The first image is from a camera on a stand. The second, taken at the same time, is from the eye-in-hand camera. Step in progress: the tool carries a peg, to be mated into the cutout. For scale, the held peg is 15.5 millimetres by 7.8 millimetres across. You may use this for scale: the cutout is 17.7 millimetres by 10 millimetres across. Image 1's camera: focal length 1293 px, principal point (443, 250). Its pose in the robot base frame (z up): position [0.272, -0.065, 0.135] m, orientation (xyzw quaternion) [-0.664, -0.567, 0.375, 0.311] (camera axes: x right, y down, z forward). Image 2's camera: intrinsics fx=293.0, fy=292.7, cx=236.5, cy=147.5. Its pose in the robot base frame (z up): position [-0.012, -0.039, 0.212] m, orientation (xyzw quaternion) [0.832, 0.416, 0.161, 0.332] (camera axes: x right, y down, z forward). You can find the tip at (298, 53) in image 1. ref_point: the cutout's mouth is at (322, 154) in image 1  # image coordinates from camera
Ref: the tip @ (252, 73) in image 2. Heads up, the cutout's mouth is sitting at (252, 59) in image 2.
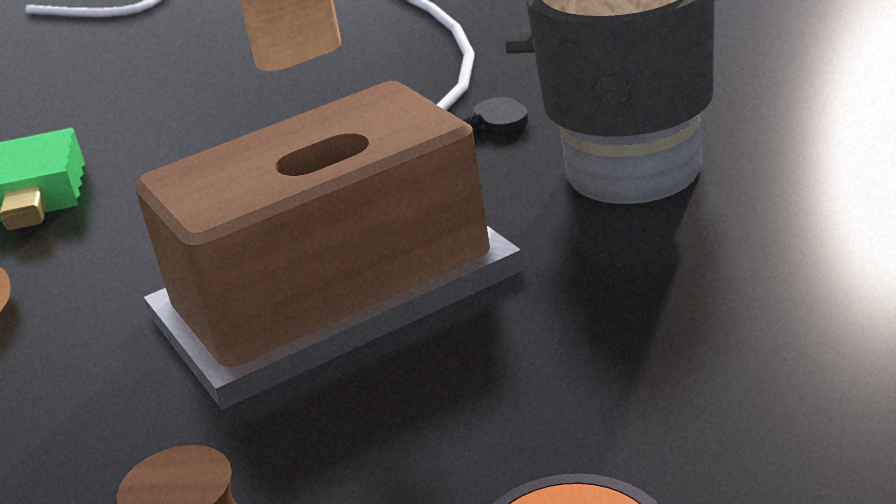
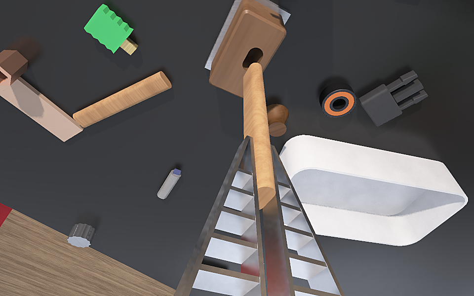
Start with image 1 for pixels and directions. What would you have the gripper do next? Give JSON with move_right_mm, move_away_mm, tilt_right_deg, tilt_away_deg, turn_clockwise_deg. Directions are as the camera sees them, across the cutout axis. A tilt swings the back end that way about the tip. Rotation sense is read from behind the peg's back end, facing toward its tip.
{"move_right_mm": 0.2, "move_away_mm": -0.9, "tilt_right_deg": 0, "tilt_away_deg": 0, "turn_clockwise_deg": 0}

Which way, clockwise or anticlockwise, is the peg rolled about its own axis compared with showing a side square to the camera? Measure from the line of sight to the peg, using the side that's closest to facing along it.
anticlockwise

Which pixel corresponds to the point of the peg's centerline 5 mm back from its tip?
(292, 26)

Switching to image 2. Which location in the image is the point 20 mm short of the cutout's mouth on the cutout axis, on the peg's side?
(253, 75)

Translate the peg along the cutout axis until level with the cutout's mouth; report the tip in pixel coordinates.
(251, 59)

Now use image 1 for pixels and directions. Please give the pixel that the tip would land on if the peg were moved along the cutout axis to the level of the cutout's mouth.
(320, 152)
